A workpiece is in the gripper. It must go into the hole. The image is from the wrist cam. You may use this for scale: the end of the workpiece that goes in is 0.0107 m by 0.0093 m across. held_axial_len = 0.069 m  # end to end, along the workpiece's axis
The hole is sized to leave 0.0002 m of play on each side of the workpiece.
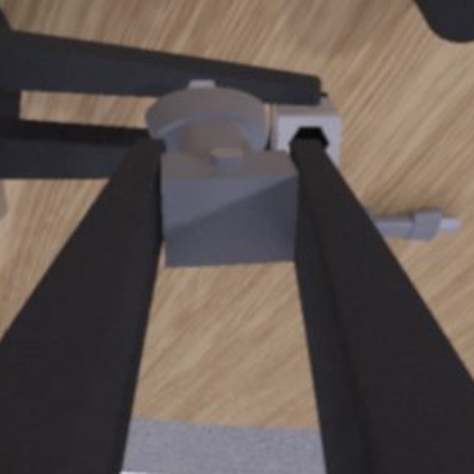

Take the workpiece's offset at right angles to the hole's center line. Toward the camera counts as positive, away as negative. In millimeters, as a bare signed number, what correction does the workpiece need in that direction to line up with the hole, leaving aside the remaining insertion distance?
-19.2
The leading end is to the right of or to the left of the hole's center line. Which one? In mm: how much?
Left, 24.7 mm
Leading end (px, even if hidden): (201, 97)
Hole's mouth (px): (309, 143)
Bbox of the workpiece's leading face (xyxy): [183, 80, 220, 114]
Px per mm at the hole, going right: 3.7
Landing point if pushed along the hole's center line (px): (201, 97)
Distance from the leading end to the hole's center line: 31.3 mm
